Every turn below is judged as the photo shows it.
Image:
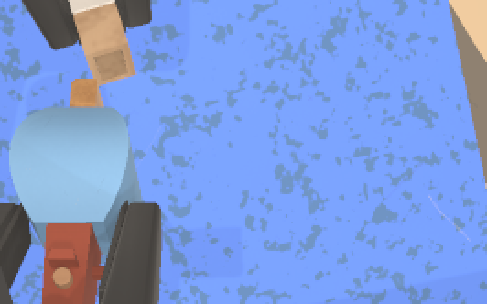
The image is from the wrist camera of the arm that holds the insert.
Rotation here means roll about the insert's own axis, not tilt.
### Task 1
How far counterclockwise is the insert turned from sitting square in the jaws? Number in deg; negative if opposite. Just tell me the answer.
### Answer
0
